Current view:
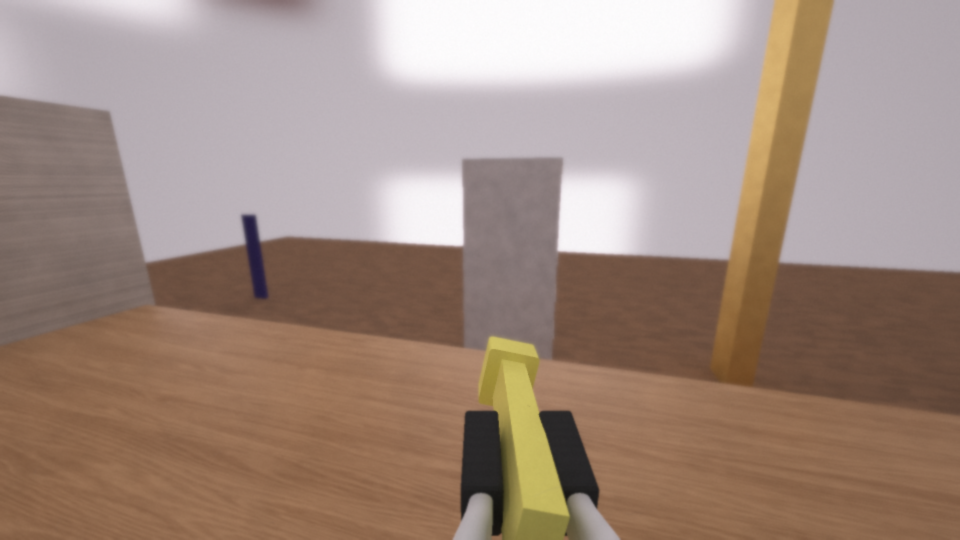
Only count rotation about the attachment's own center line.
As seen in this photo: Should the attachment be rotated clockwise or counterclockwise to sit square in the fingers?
counterclockwise
